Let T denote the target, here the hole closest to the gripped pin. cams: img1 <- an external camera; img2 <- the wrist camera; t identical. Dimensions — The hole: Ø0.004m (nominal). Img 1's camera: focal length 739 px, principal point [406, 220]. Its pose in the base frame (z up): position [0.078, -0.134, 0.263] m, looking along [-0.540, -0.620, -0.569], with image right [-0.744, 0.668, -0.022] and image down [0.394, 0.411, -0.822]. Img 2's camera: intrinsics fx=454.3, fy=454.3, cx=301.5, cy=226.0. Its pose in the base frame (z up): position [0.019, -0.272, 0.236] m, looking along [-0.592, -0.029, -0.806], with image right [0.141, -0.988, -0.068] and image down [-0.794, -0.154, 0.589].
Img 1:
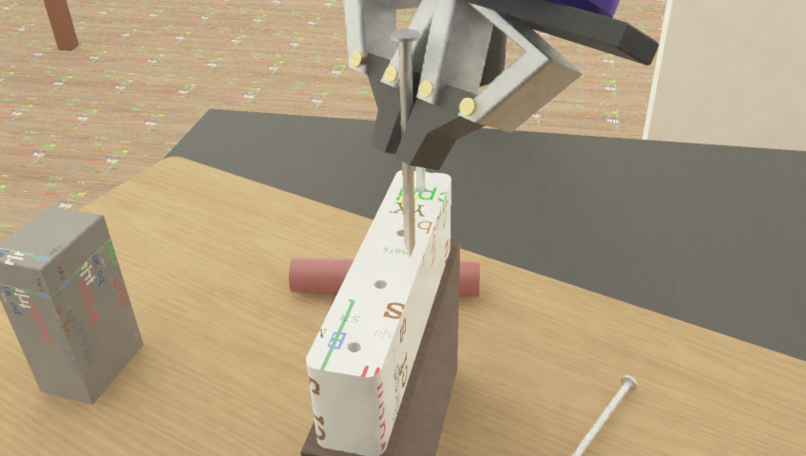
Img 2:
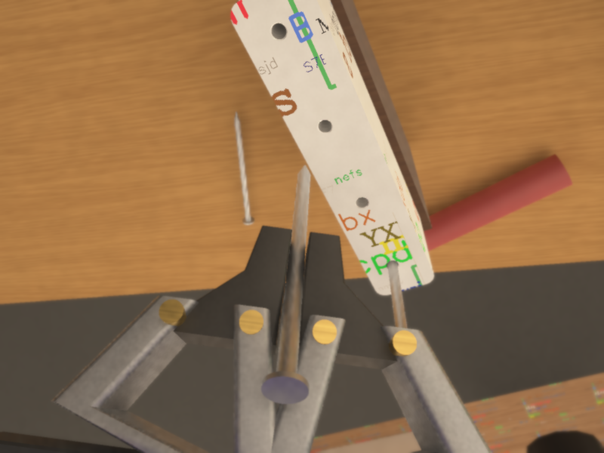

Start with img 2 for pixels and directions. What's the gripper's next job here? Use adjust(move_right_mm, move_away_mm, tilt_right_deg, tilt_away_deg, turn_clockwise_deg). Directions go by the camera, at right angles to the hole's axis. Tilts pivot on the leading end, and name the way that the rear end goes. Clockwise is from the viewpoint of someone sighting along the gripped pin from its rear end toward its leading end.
adjust(4.7, -9.0, -1, -1, 0)
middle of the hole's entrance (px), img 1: [380, 284]
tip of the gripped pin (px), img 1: [410, 257]
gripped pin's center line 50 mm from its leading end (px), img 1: [406, 112]
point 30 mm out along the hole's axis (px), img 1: [376, 206]
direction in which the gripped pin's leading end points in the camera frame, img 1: [0.02, 0.84, 0.55]
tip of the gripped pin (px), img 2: [305, 165]
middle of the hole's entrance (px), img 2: [325, 126]
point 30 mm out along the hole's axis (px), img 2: [321, 178]
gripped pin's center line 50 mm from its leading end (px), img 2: [293, 290]
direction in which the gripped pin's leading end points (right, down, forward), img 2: [0.05, -0.61, 0.79]
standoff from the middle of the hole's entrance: 8 mm
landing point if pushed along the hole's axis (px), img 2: [306, 152]
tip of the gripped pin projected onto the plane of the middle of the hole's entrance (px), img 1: [410, 277]

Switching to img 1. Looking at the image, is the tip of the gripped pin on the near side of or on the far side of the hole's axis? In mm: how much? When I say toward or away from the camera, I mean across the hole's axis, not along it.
far side, 3 mm

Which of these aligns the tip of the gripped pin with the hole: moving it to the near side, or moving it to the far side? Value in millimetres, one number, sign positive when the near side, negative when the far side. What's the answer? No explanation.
+3
